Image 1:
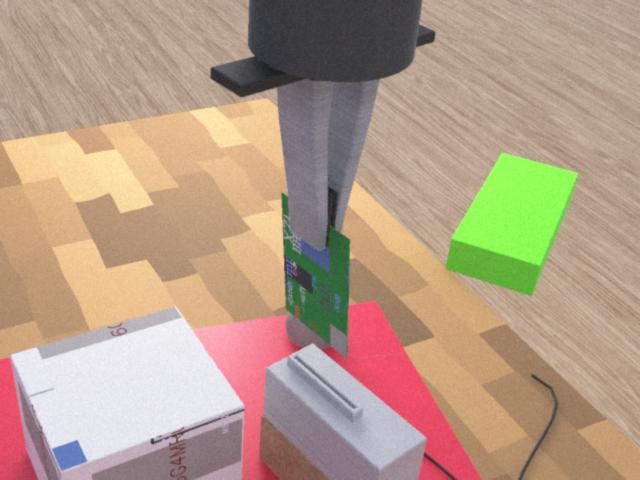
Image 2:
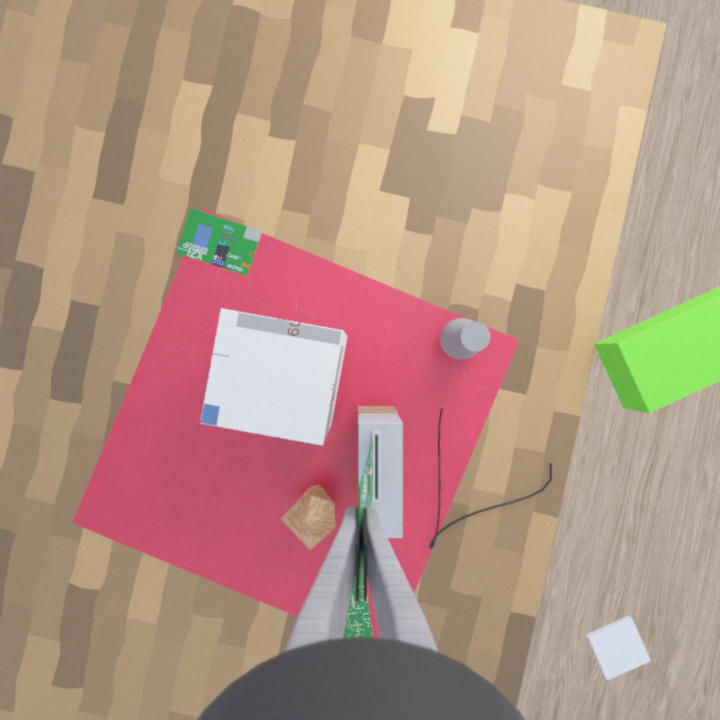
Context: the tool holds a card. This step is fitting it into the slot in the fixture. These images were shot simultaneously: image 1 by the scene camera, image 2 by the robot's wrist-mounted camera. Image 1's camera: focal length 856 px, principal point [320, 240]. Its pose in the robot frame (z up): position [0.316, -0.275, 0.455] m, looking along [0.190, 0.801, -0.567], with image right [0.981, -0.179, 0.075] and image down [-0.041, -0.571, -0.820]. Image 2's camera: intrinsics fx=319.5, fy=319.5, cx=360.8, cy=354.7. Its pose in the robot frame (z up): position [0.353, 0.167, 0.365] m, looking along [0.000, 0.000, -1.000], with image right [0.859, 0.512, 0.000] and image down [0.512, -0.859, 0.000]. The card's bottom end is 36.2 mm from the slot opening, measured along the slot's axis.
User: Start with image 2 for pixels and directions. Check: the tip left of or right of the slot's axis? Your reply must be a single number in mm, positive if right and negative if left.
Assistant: -4.1

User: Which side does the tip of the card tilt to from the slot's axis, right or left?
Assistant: right

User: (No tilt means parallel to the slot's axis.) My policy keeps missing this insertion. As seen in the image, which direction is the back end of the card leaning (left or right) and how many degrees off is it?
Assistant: Left, 6 degrees

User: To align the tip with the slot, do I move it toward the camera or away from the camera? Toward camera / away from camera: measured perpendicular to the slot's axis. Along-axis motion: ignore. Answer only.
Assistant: away

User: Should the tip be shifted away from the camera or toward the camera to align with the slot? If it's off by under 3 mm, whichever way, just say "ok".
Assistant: away
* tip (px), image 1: [315, 333]
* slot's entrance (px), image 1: [324, 381]
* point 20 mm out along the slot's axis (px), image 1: [327, 356]
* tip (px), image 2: [372, 475]
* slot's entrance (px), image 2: [376, 467]
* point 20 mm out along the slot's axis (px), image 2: [377, 476]
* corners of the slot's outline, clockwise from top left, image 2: [375, 435], [377, 435], [377, 499], [375, 499]
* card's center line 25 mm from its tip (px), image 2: [369, 490]
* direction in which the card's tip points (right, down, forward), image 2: [0.11, 0.00, 0.99]
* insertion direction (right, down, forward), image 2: [0.00, 0.00, 1.00]
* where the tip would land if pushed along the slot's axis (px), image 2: [370, 459]
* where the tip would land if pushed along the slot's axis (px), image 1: [311, 378]

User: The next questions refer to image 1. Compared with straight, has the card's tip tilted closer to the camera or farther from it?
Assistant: Farther from the camera.

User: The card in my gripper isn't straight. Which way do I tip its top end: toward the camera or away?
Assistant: Away from the camera.
